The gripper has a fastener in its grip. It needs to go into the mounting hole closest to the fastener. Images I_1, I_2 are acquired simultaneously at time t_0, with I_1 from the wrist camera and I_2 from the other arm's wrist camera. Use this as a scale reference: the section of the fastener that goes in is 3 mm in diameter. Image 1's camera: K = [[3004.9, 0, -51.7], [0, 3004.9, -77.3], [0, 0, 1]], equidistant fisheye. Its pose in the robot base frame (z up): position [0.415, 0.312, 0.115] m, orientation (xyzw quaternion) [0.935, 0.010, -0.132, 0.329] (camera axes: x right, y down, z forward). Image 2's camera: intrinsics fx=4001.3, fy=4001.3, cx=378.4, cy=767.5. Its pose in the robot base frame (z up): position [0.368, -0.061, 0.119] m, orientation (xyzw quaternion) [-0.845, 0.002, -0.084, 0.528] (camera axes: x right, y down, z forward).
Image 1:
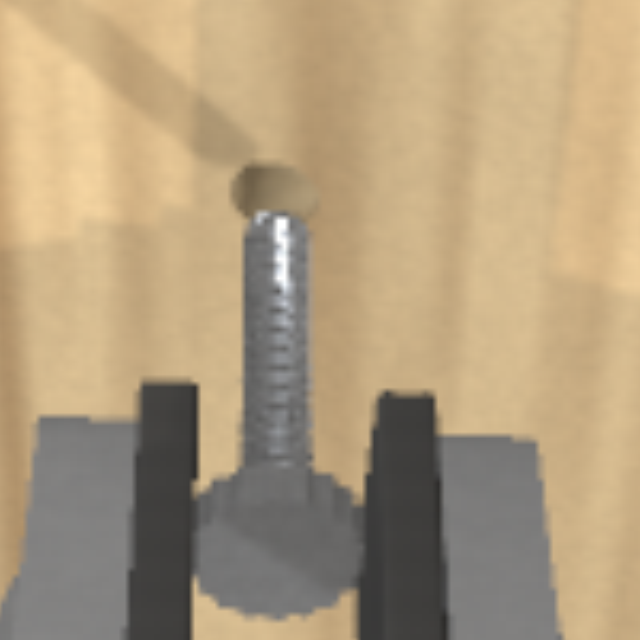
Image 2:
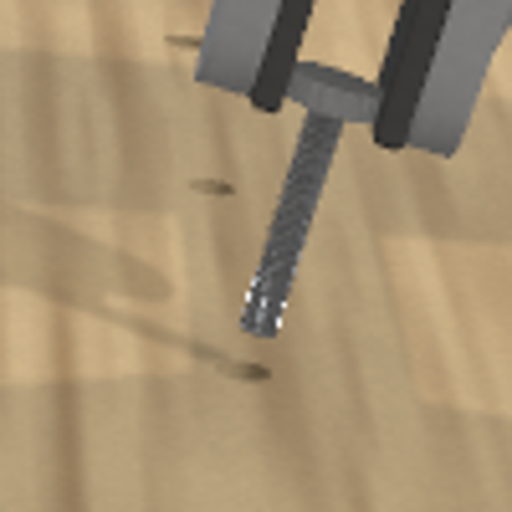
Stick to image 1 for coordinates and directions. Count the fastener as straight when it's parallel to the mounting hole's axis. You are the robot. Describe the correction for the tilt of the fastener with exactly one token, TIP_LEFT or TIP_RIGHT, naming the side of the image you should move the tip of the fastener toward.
TIP_RIGHT
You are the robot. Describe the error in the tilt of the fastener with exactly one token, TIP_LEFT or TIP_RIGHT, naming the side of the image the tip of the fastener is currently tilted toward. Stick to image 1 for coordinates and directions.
TIP_LEFT
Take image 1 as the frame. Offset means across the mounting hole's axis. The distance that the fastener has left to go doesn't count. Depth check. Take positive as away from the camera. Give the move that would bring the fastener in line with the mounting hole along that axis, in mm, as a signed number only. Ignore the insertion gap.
+1
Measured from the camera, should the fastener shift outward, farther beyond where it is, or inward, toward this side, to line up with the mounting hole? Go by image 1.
Outward
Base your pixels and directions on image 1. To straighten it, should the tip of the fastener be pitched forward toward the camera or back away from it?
The tip should be pitched forward toward the camera.
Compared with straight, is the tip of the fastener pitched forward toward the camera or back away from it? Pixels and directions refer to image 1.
The tip is pitched back away from the camera.
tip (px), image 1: (277, 233)
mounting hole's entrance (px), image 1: (274, 196)
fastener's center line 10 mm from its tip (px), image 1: (276, 390)
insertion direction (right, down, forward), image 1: [0.25, -0.61, 0.75]
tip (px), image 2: (257, 331)
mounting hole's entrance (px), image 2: (243, 371)
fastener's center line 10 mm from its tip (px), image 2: (297, 204)
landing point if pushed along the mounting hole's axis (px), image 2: (251, 369)
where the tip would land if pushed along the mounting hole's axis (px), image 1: (288, 188)
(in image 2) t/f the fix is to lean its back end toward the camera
true
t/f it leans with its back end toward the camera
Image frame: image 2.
false
